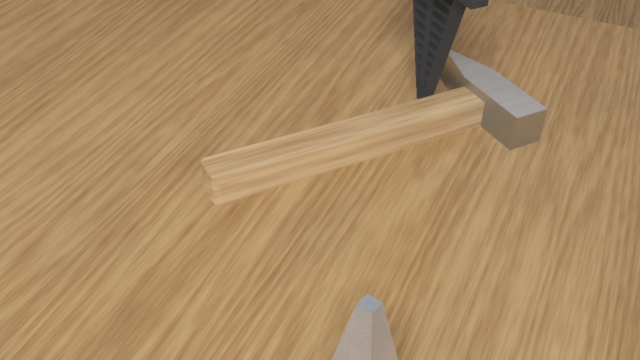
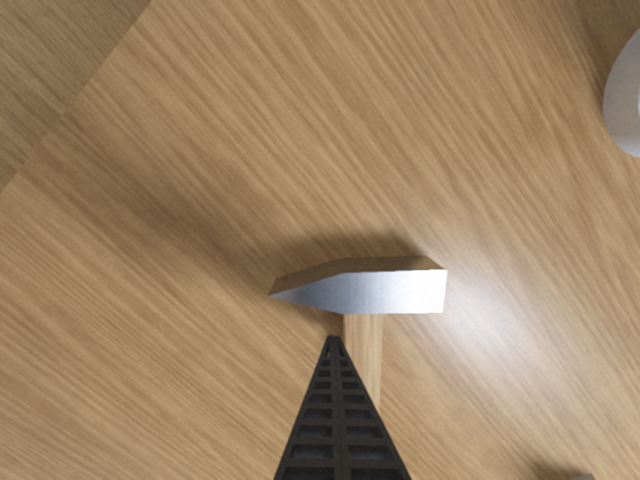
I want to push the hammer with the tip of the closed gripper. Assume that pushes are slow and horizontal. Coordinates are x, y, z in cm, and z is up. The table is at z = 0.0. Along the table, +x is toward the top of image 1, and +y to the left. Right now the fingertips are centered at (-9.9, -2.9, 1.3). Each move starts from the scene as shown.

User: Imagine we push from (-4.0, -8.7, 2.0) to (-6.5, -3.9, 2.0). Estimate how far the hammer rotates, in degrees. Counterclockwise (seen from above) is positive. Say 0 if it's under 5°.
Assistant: 26

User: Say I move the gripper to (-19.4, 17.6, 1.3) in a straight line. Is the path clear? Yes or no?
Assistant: Yes

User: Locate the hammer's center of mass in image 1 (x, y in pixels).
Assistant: (475, 104)

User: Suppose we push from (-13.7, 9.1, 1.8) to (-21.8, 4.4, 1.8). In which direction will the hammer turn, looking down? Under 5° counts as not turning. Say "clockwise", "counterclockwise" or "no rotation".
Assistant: counterclockwise

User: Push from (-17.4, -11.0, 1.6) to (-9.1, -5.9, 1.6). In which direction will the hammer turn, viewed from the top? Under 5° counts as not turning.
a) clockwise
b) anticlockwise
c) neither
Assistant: c

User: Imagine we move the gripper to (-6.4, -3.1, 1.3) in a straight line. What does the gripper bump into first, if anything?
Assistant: Nothing
